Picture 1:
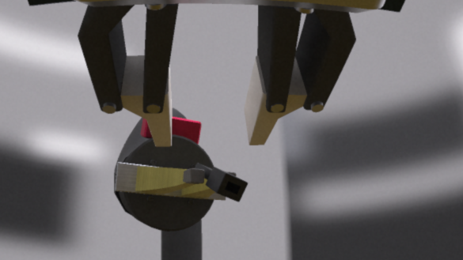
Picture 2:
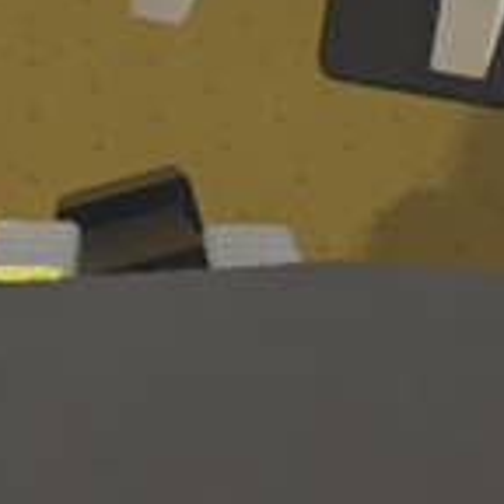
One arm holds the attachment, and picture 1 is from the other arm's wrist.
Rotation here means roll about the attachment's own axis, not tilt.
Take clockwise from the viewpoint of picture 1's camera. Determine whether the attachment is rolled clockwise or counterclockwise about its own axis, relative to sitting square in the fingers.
clockwise

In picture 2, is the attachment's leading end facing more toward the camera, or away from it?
away

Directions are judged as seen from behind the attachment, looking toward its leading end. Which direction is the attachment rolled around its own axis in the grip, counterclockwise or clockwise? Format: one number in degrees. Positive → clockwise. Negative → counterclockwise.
-17

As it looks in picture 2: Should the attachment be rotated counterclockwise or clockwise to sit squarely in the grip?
clockwise
